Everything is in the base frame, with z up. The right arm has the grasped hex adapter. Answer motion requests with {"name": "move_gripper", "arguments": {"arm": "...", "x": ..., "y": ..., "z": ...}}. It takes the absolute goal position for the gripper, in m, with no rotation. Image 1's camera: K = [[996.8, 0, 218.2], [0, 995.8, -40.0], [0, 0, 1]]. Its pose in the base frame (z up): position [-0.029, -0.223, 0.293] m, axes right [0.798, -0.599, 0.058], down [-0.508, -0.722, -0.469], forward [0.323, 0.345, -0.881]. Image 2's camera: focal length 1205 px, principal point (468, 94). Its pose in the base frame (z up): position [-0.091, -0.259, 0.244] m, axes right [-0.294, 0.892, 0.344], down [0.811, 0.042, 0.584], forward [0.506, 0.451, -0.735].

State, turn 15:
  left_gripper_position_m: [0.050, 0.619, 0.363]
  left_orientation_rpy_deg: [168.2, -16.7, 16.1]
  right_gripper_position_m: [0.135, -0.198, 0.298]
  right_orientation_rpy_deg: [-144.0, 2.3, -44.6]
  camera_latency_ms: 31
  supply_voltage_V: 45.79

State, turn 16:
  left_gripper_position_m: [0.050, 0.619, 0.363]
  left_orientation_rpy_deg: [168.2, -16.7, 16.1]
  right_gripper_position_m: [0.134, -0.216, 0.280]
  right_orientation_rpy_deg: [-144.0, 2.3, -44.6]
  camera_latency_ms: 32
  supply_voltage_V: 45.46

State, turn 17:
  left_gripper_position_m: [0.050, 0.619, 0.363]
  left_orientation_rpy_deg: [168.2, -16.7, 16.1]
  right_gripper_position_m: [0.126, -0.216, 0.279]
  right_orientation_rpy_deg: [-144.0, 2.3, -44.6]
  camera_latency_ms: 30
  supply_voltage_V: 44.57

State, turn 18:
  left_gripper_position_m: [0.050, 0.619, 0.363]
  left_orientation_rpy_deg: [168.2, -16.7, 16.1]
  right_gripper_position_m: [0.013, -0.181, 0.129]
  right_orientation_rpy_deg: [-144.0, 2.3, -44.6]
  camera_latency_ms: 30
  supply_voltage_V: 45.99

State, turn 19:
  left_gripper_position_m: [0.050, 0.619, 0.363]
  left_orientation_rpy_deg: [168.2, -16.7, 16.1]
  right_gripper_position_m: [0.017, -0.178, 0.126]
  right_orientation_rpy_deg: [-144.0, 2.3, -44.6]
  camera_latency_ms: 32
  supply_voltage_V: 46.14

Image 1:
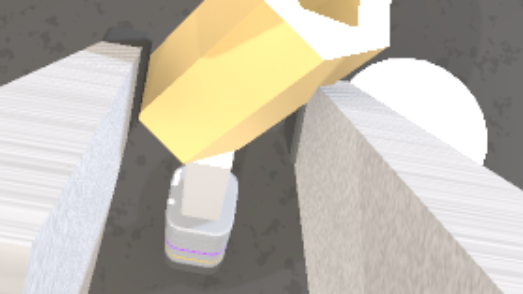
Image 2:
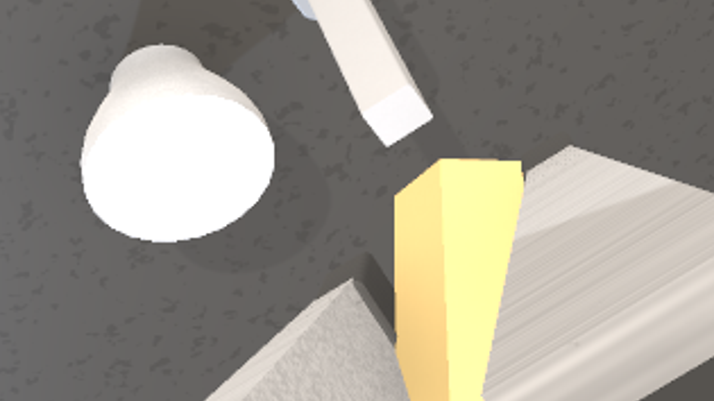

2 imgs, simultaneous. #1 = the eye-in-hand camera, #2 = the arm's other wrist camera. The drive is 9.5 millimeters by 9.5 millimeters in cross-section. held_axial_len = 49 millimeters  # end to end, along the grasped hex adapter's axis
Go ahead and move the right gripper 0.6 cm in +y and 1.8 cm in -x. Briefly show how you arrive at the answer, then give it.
Now at [0.017, -0.178, 0.126]
Move by [-0.018, 0.006, 0.000]
x: 0.017 - 0.018 = -0.001
y: -0.178 + 0.006 = -0.172
z: 0.126 + 0.000 = 0.126
Answer: {"name": "move_gripper", "arguments": {"arm": "right", "x": -0.001, "y": -0.172, "z": 0.126}}
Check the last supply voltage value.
46.14 V
